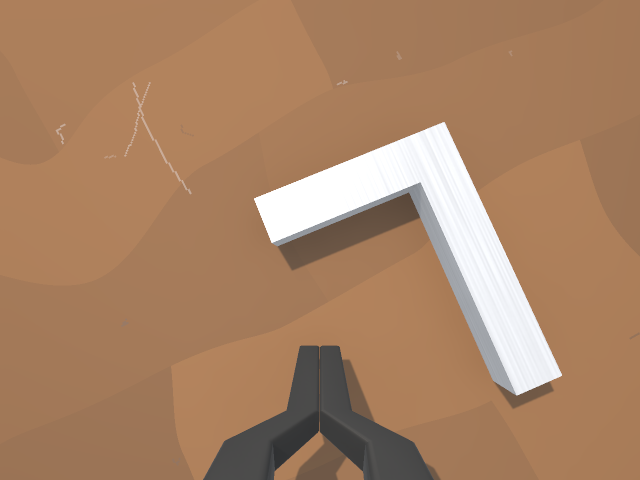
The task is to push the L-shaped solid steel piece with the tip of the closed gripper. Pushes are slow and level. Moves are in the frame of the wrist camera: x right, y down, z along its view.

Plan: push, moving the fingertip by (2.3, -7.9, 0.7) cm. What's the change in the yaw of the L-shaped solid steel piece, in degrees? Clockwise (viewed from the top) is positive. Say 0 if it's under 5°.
36
